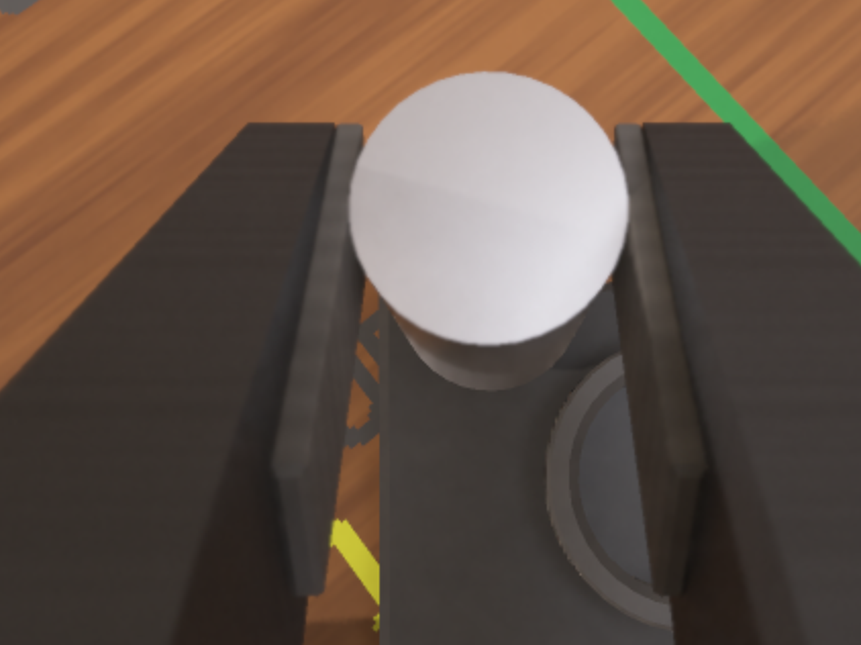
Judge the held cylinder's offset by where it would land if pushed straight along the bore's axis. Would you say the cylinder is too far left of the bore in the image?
Yes
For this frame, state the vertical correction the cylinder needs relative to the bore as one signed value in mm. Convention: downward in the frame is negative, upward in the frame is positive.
-18.0 mm
